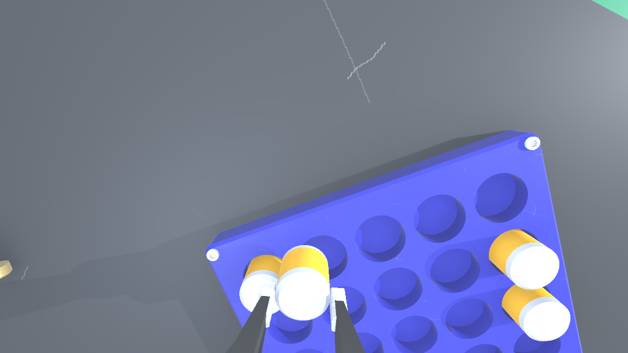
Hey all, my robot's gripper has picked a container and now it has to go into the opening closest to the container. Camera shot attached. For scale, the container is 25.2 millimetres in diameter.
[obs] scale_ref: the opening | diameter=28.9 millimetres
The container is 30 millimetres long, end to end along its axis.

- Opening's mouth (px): (323, 258)
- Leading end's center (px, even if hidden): (304, 264)
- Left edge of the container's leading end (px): (285, 264)
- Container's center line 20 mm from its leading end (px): (303, 286)
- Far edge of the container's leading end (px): (304, 281)
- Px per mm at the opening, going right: 1.7
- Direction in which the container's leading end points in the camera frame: [0.01, -0.25, 0.97]
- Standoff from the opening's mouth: 12 mm
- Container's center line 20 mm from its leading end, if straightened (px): (303, 286)
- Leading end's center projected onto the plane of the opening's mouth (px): (305, 254)
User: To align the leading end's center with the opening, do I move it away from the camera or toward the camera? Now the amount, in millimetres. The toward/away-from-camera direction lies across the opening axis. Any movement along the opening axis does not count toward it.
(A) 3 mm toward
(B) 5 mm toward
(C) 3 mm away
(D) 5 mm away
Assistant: C
